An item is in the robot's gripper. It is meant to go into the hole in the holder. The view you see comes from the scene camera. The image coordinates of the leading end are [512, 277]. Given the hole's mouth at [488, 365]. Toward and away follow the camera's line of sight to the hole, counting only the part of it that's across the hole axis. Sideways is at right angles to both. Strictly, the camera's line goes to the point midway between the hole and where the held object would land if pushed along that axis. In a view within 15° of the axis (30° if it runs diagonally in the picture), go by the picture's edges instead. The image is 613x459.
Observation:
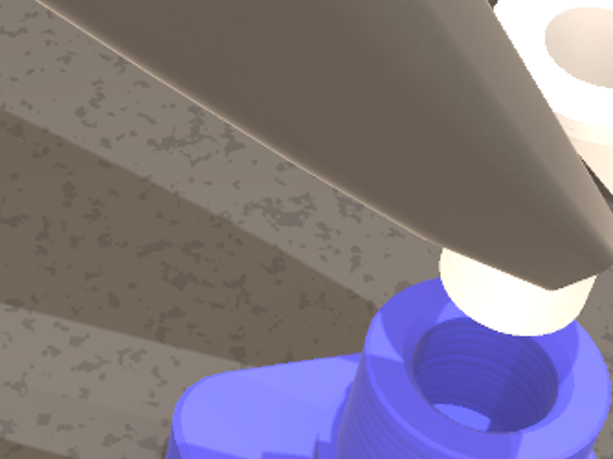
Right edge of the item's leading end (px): [584, 303]
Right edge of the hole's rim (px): [560, 391]
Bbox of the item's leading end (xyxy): [439, 221, 586, 335]
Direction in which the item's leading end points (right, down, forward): [-0.06, 0.66, 0.75]
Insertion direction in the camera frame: [-0.06, 0.70, 0.72]
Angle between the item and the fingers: 45°
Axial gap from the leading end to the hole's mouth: 9.5 mm
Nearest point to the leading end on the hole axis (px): [510, 304]
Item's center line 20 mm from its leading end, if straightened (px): [564, 132]
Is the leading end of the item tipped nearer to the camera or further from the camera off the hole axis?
Further
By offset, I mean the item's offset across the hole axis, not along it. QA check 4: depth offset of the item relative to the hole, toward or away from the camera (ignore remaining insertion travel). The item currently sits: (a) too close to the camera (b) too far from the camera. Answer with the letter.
b
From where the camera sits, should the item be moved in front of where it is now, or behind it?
in front
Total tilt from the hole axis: 3°
